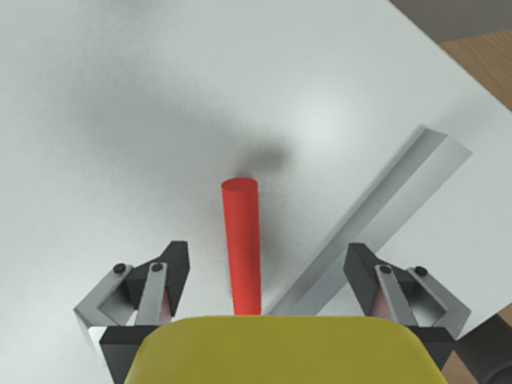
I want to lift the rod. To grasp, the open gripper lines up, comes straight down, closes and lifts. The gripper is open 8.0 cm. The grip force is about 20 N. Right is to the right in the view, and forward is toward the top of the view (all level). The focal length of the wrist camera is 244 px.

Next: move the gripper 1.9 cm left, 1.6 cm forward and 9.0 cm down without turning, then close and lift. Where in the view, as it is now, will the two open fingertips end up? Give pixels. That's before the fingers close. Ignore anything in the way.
(189, 167) and (287, 169)

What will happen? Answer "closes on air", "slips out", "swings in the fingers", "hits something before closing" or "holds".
closes on air

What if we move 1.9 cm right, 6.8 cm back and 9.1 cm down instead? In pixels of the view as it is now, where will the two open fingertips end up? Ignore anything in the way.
(238, 249) and (321, 250)

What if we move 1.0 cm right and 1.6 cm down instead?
(213, 236) and (352, 237)
